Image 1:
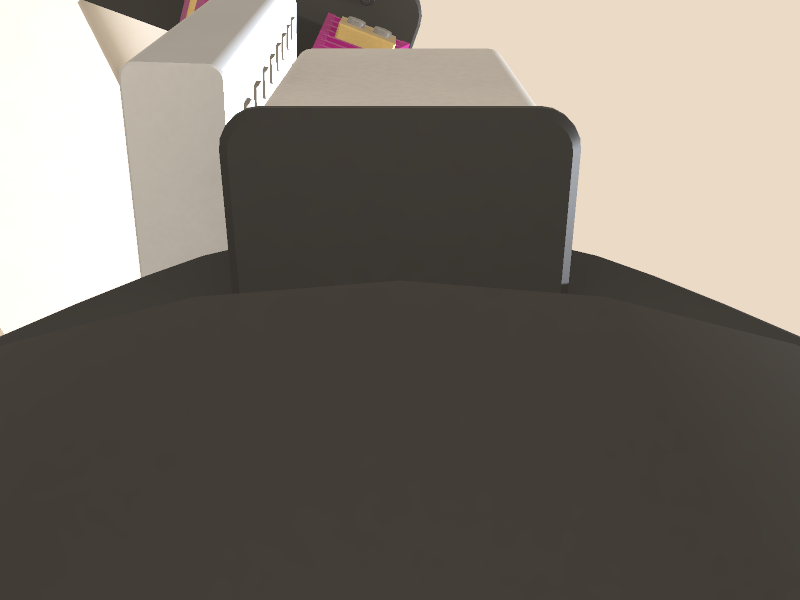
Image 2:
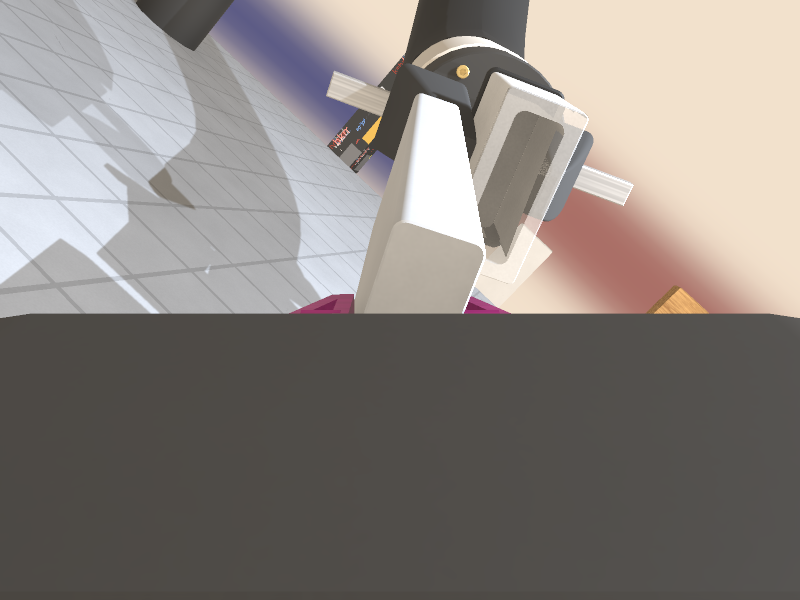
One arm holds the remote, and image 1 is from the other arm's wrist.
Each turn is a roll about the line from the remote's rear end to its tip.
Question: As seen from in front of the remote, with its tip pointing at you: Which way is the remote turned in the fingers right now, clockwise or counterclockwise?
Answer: counterclockwise

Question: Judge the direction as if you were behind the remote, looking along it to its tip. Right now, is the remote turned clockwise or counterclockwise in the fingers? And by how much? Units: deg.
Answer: clockwise, 18°

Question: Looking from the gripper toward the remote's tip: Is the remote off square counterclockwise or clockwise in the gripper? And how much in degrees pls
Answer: clockwise, 18°
